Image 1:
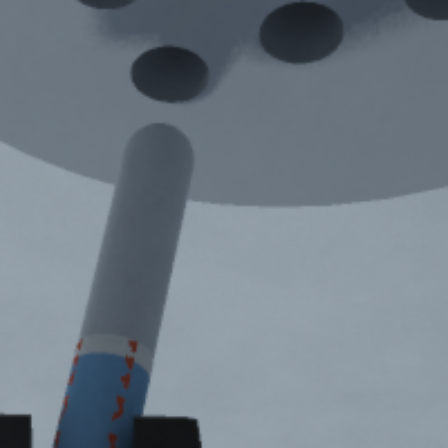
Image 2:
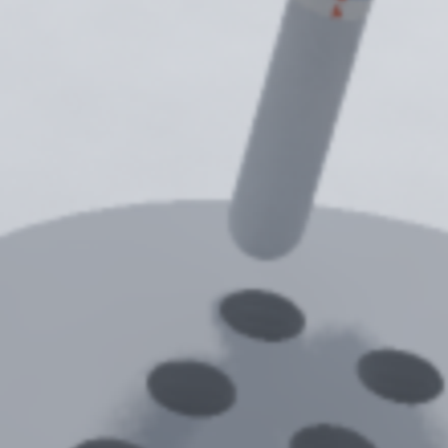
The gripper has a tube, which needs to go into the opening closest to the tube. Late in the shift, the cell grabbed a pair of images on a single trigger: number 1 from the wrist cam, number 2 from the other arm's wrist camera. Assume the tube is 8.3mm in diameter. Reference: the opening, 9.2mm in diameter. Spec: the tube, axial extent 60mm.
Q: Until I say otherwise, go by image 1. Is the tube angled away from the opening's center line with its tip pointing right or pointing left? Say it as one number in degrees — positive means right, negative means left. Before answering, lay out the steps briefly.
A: Tip at (164, 132)
30 mm back along its center line: (114, 354)
If it were straight, that would be at (143, 357)
The difference has a component of 29.0 px left
At about 9.43 px/mm, that's 29.0 / 9.43 = 3.1 mm
Its back end leans asin(3.1 / 30) = 6° that way, so its tip points right
Answer: 6
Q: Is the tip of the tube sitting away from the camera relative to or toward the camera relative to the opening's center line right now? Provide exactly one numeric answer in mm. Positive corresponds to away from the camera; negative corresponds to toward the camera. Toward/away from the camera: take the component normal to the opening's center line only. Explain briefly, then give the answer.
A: Image 1: tip at (164, 132), opening at (169, 75)
Image 2: tip at (257, 253), opening at (262, 315)
Let g be the gap along the axis, d the offset away from image 1's camera, and s the offset to the right in image 1
s ≈ 0.0 mm
In image 1 it looks 6.3 mm out along the axis: 0.74 g + 0.67 d = 6.3
In image 2 it looks -1.8 mm across the axis (right is positive): -0.64 d - 0.76 s = -1.8
Solving: g = 6.0 mm, d = 2.8 mm
Answer: 2.8
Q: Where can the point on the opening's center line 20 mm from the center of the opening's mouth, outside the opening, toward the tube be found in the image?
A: (156, 217)
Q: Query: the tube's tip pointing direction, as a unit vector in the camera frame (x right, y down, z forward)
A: [0.20, -0.90, 0.39]
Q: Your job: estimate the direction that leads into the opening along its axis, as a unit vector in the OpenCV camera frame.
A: [0.10, -0.91, 0.40]
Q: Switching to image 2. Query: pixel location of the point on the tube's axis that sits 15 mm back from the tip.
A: (292, 129)
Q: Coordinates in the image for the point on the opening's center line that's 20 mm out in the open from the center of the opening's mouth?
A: (294, 153)
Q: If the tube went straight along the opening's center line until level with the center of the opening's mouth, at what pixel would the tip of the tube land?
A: (247, 299)
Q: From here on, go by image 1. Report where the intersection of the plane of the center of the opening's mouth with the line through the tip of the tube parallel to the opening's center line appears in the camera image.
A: (168, 92)
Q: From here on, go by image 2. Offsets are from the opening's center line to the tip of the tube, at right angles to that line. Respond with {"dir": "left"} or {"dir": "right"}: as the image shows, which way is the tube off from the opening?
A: {"dir": "left"}
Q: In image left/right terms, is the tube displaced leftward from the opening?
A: Yes
